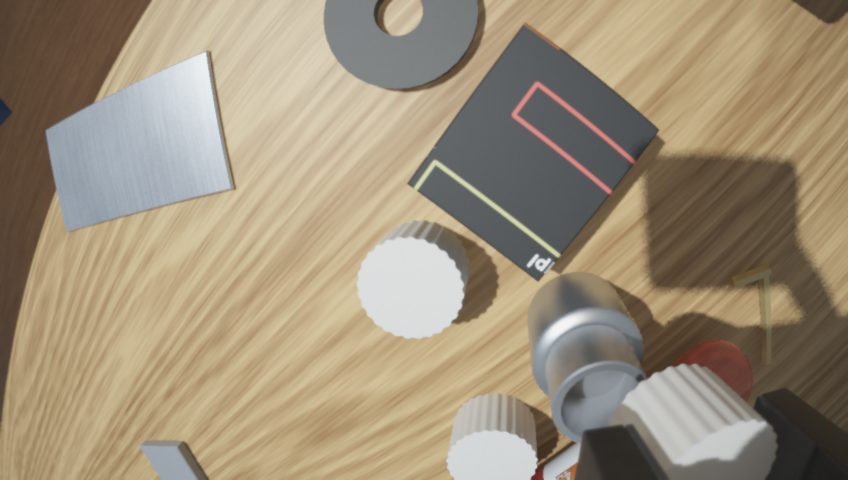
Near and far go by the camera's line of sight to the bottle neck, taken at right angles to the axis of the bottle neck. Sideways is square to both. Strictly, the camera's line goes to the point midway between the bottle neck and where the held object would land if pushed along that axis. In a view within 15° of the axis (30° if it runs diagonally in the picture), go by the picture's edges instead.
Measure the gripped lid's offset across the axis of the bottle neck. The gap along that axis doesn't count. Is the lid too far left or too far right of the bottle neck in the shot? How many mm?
Right, 11.8 mm

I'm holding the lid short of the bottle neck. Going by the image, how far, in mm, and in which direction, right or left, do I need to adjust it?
11.8 mm, left

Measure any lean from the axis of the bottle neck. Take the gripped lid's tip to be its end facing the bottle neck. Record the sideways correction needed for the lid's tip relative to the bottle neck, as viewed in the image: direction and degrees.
Right, 10°
